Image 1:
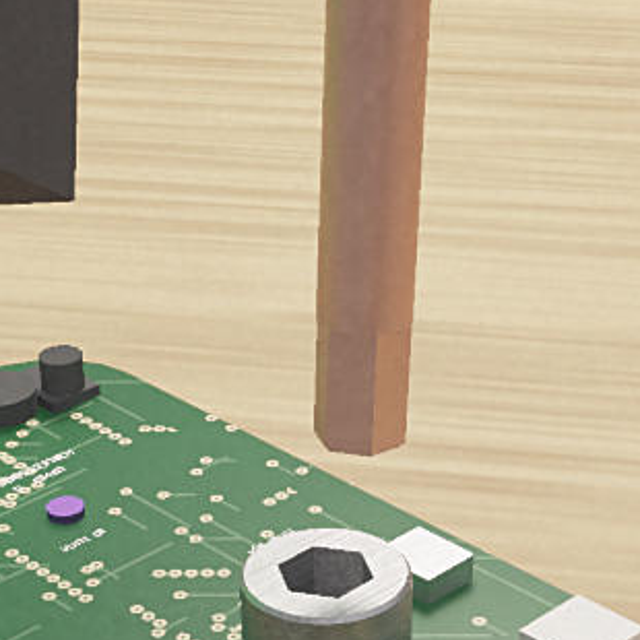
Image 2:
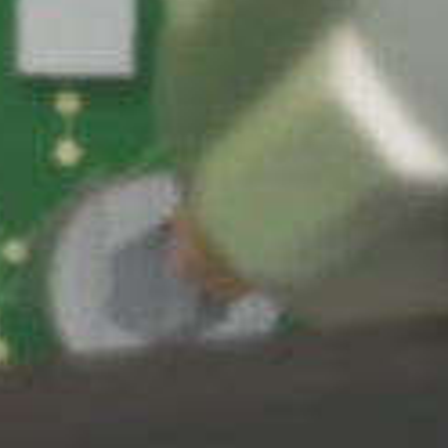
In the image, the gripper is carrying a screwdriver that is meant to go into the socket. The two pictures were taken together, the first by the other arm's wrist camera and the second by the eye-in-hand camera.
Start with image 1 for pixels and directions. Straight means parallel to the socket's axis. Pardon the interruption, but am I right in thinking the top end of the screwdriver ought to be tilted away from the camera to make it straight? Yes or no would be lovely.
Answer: No

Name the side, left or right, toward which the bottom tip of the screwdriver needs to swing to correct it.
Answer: right

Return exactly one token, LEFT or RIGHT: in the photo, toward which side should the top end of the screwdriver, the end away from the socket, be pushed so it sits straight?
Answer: LEFT

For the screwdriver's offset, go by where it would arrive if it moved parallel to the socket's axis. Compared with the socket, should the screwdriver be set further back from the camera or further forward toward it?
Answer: Further forward

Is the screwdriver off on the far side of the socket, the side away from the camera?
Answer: Yes

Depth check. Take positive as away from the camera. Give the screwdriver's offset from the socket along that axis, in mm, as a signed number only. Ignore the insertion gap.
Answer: +1.1

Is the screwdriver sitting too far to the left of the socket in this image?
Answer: No

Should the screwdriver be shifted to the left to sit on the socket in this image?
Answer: Yes

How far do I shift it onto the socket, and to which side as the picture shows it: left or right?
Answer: 2.8 mm to the left
